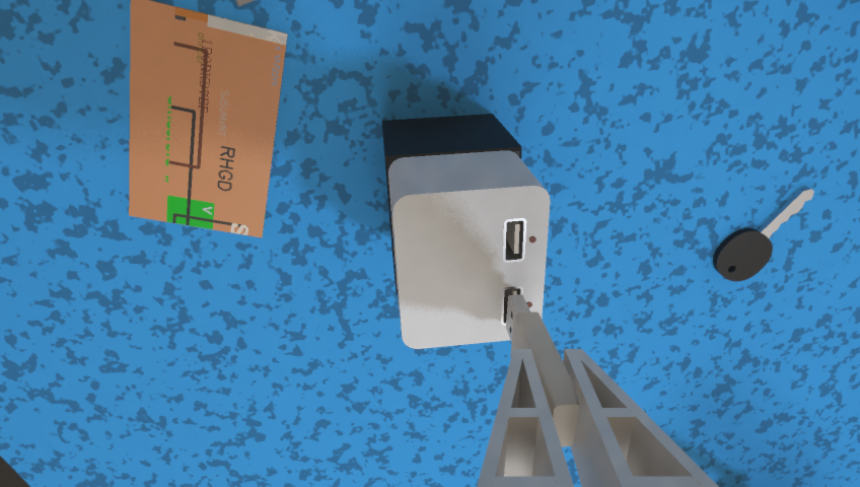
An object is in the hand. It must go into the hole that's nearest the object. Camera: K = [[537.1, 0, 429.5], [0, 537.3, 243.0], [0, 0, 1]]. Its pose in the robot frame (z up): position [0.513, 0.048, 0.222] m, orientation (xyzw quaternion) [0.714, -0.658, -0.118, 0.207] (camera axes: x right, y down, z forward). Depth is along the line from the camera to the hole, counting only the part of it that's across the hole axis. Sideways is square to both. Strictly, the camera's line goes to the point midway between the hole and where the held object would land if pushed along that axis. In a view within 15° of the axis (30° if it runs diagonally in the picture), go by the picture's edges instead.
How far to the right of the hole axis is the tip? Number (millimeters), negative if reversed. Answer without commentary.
-0.1

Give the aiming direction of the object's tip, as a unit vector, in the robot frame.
[0.00, 0.00, -1.00]

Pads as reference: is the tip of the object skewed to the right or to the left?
Left

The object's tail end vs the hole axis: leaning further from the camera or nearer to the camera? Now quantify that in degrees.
0°

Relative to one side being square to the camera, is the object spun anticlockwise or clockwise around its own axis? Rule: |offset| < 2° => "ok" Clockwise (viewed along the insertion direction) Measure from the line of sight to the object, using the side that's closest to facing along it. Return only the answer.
Clockwise

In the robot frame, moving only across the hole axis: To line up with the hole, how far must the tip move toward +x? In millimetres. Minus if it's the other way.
+0.2

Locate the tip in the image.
(514, 311)

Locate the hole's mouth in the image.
(511, 306)

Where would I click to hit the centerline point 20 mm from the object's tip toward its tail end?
(531, 352)

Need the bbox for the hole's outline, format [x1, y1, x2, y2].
[503, 288, 520, 323]

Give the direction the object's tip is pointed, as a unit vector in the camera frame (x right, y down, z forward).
[-0.11, -0.45, 0.89]

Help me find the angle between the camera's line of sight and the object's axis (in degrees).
37

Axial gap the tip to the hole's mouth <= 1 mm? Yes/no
No

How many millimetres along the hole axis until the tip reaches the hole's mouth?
2.6 mm

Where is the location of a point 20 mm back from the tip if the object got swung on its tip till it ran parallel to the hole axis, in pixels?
(531, 352)

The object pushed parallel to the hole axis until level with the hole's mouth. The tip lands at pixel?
(511, 306)
